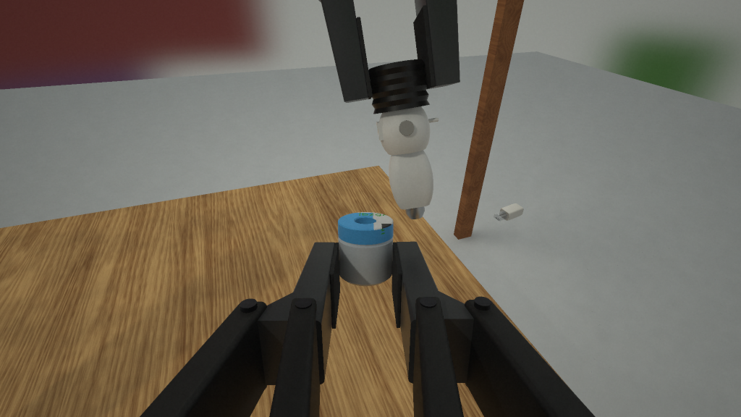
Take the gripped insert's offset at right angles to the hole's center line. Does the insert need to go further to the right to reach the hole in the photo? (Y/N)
N
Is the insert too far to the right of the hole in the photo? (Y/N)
Y
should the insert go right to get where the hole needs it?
no
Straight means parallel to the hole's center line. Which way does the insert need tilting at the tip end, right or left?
Left
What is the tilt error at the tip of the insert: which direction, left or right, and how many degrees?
Right, 9°
